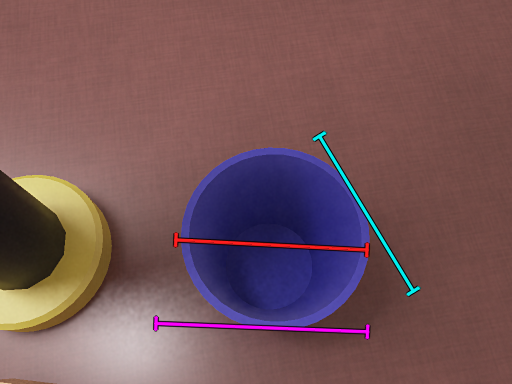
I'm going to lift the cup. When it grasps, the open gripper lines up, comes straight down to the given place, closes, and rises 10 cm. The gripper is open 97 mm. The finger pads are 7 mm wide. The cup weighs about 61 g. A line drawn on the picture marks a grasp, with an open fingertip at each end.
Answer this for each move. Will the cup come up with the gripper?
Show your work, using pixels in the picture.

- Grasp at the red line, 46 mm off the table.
Open fingertips: [175, 239] and [367, 249]
Way in: clear.
The fingers overlap it by 30 mm from their tips.
Width at the pads: 78 mm
Once gripped, the pads press on it about 5° from head-on.
Weight: about 61 g
Center of mass: [271, 253], 2 mm horizontally from the middle of where it's gripped
The pads can hold that.
Answer: Yes.
